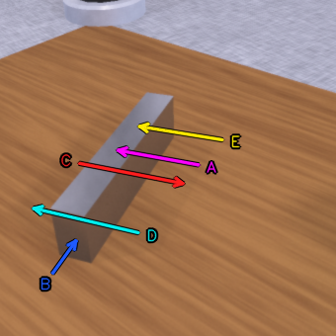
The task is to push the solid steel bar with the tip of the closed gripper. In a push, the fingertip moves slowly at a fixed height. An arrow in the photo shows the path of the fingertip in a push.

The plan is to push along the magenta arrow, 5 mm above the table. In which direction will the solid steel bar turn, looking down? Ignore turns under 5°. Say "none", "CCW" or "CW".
CCW
